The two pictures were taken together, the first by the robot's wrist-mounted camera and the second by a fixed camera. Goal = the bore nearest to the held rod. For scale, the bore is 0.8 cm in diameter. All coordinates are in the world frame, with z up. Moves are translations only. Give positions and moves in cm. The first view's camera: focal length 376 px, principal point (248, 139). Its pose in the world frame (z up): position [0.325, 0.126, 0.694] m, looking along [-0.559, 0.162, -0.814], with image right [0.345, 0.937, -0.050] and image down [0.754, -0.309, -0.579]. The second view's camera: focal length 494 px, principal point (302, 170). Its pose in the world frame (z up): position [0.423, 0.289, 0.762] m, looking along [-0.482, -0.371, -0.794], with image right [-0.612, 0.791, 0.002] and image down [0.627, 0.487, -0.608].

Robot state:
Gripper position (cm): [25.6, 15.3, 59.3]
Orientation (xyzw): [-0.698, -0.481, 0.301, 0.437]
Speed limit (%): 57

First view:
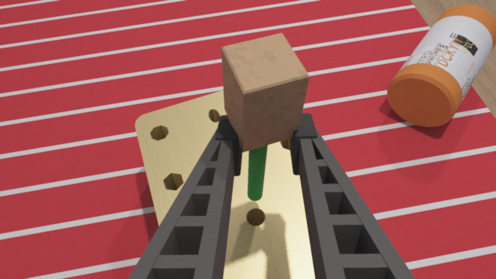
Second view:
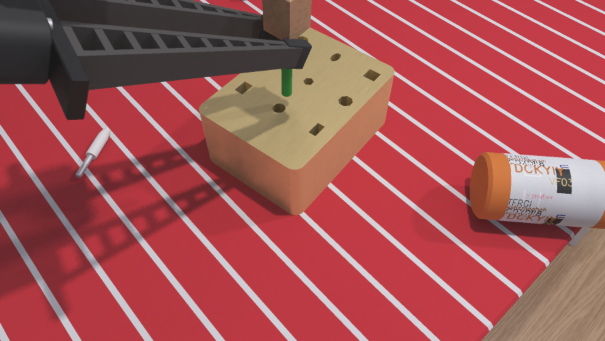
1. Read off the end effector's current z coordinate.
59.3 cm
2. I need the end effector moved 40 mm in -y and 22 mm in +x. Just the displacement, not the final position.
[2.2, -4.0, 0.0]
